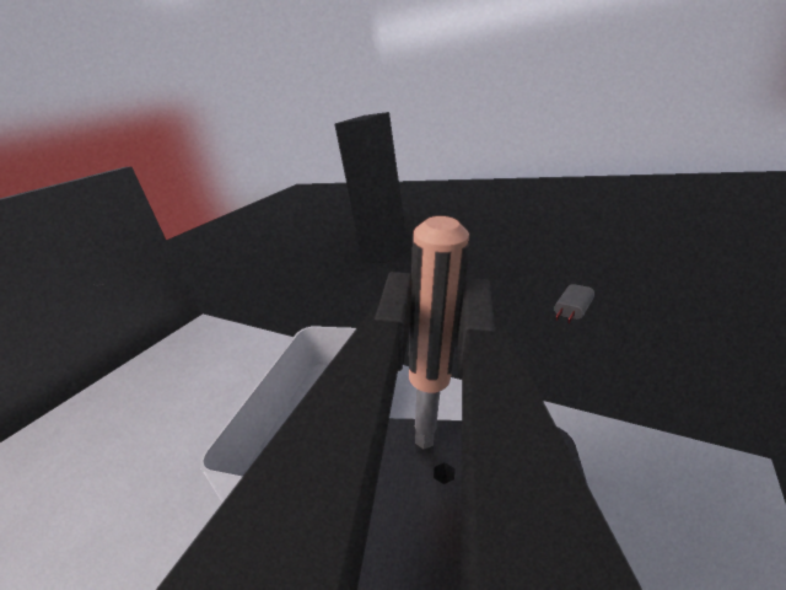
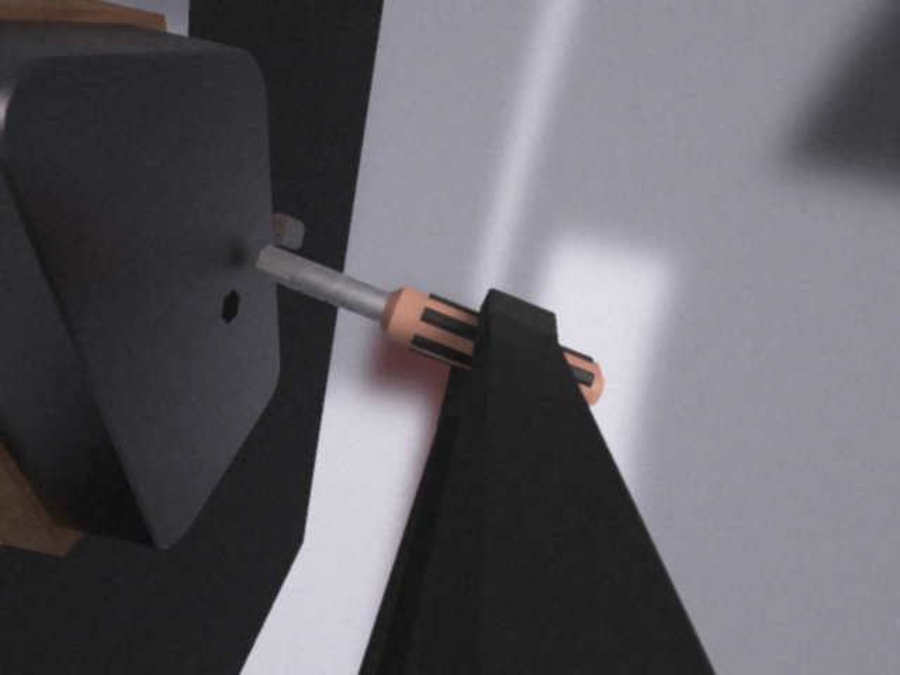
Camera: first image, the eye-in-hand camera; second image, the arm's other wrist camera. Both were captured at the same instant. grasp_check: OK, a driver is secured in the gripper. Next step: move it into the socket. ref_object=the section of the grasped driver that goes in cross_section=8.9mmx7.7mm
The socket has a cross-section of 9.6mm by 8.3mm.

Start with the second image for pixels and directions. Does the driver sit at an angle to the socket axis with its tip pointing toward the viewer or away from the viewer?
Toward
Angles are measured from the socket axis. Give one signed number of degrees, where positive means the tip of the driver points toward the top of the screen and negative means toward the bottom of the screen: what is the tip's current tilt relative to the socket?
9
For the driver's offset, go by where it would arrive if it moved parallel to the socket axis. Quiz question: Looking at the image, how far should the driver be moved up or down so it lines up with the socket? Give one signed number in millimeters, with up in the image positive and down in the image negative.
-14.2 mm
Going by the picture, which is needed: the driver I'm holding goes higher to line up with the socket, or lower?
lower
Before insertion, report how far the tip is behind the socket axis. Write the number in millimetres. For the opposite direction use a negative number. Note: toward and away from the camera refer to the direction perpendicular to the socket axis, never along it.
5.5
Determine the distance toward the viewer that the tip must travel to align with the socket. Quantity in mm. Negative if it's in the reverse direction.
5.5
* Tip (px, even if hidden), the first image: (424, 440)
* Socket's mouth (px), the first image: (444, 473)
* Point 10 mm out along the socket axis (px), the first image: (442, 456)
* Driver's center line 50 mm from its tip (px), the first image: (431, 355)
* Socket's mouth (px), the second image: (231, 306)
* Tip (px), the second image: (261, 259)
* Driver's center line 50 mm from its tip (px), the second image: (431, 326)
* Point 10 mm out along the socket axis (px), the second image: (268, 314)
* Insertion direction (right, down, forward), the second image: [-0.98, -0.21, -0.01]
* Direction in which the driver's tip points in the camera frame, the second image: [-0.93, -0.37, -0.05]
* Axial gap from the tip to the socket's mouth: 2.9 mm
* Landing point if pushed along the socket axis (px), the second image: (251, 256)
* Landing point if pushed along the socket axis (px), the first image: (425, 445)
